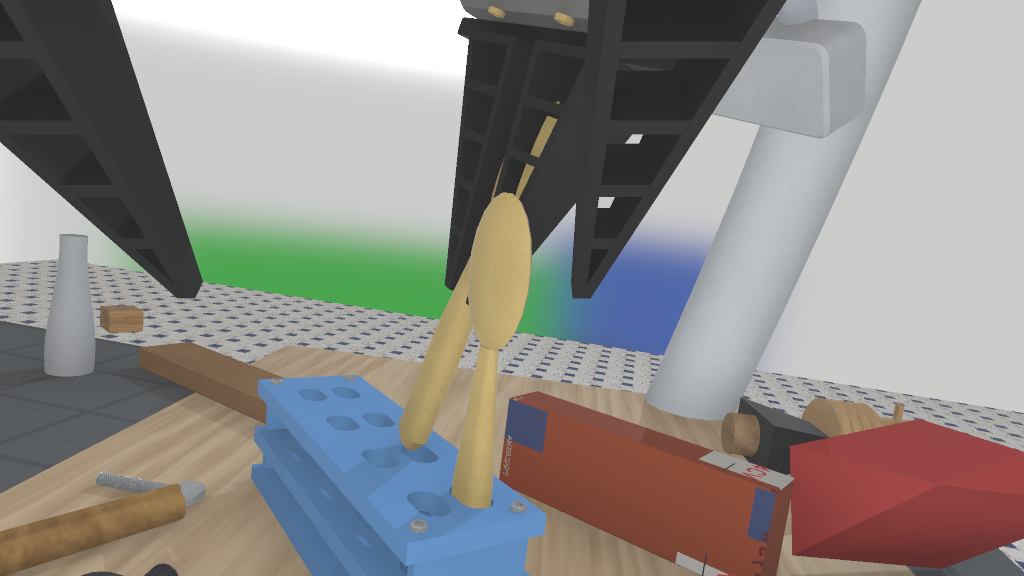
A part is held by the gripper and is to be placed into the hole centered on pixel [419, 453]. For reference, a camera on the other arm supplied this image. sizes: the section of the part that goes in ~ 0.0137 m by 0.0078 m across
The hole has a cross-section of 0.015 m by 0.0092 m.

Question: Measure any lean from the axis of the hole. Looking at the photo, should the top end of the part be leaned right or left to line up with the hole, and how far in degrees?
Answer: Left, 14°
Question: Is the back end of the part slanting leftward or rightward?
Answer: It slants rightward.
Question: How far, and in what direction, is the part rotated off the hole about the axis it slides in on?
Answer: 6 degrees clockwise
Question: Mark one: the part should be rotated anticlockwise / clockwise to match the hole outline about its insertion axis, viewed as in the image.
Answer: anticlockwise
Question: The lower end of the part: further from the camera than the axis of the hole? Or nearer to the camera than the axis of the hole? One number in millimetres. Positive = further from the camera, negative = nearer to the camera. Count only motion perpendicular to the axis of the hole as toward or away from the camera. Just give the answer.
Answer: 4.9
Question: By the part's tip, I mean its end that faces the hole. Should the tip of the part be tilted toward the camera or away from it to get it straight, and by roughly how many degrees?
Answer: Toward the camera, 5°
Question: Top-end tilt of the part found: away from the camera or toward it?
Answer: The top end is tilted 5° toward the camera.
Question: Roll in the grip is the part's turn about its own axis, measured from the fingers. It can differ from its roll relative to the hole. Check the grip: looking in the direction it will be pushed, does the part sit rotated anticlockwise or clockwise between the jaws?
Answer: It sits rotated clockwise between the jaws.
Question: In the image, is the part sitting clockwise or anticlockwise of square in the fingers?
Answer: clockwise
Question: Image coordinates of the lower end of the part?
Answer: (408, 443)
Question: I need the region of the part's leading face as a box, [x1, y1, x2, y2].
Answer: [399, 436, 417, 450]
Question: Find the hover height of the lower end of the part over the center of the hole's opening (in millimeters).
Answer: 1.1 mm
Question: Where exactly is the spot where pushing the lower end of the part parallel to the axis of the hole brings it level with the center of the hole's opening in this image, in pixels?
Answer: (408, 446)
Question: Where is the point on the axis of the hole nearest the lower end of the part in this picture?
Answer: (419, 450)
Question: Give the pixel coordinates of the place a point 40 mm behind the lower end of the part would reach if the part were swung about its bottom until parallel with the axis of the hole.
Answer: (421, 320)
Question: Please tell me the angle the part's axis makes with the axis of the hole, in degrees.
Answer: 15°
